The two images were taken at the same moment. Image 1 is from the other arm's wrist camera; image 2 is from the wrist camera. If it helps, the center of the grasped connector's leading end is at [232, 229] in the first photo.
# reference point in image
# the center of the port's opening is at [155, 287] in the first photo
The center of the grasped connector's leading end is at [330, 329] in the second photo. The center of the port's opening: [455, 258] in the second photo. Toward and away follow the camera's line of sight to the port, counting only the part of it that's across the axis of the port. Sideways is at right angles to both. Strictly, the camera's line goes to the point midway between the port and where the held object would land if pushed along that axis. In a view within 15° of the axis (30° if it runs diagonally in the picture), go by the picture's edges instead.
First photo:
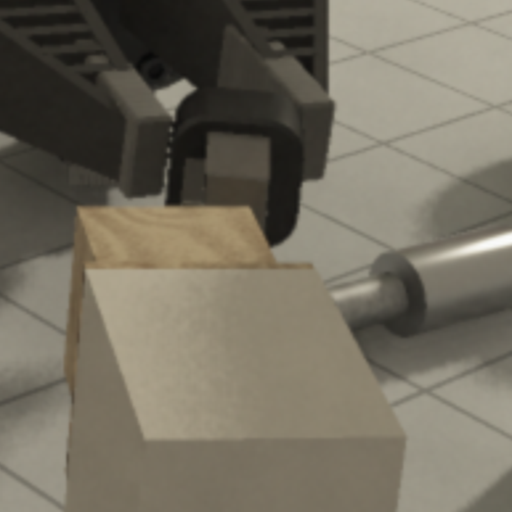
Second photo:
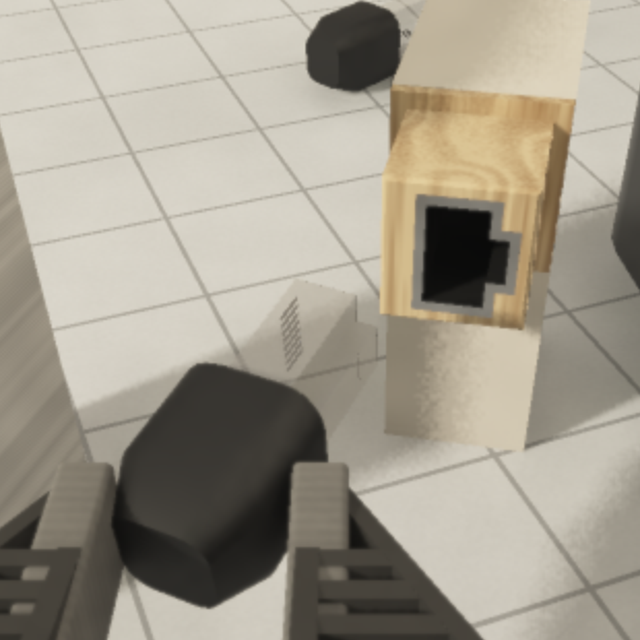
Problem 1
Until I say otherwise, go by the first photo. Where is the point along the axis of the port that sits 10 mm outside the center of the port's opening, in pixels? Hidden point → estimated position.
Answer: [136, 241]
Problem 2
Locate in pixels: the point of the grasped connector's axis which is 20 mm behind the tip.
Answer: [234, 170]
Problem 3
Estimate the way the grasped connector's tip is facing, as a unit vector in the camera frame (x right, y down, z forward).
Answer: [-0.07, 0.22, -0.97]
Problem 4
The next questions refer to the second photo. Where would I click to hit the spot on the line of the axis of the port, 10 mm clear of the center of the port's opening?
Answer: [442, 310]
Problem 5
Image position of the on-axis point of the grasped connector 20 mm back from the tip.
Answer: [236, 463]
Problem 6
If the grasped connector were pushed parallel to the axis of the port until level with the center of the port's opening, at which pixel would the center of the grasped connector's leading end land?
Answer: [358, 254]
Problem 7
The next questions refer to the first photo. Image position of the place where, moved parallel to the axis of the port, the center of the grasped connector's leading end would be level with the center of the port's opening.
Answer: [263, 294]
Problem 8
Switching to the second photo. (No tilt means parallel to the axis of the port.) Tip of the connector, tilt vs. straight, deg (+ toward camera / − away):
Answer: 9°
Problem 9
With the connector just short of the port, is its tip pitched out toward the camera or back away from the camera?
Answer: Out toward the camera
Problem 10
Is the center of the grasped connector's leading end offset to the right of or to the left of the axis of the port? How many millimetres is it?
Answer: 10 mm left
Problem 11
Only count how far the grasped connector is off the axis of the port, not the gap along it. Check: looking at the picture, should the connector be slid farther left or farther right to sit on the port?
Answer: Farther right
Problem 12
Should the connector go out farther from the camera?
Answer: No
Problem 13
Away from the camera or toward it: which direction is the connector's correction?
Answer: Toward the camera.
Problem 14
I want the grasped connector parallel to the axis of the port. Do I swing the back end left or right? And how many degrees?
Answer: 12 degrees right
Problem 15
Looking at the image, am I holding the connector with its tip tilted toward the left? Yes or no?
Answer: No
